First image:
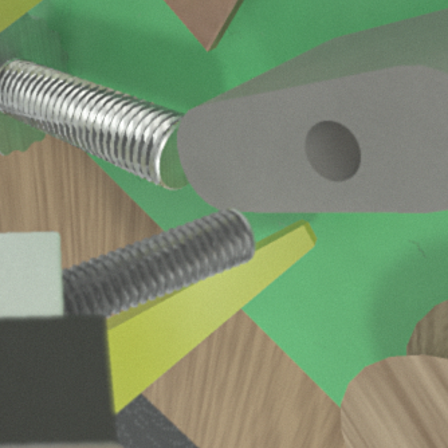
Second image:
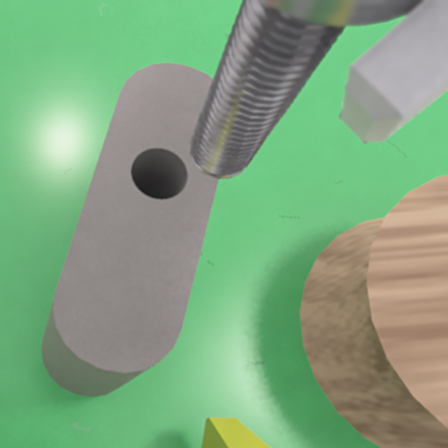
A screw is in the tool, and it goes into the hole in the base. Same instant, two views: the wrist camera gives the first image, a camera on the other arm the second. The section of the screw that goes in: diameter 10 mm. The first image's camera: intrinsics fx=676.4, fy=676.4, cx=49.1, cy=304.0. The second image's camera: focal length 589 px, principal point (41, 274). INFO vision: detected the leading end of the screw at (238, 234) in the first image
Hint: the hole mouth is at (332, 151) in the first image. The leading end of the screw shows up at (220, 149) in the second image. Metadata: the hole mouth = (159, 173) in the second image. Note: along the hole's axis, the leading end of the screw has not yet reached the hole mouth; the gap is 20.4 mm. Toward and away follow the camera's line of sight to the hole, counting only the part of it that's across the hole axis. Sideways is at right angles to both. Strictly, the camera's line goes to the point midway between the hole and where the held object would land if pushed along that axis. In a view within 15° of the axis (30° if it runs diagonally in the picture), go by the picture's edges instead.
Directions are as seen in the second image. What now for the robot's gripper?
Swing the screw's tail end 3.4 degrees right and 11.3 degrees away from the camera, pivoting on its tip. Shift the screw 7 mm left and 3 mm away from the camera. Then push it straight in.

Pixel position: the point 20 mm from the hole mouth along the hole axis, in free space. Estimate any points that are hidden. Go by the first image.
(251, 200)

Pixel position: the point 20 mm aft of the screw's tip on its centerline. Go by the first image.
(135, 274)

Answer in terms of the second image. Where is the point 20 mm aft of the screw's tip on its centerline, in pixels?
(252, 89)

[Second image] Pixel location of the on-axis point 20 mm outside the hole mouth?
(189, 115)

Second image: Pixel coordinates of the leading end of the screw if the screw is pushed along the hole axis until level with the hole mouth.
(183, 203)

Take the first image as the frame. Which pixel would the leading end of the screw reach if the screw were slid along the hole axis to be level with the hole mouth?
(317, 185)

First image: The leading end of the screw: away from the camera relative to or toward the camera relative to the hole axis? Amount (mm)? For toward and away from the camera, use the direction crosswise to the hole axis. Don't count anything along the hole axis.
7 mm away

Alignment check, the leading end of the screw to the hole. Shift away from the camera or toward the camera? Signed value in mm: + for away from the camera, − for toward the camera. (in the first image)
-7
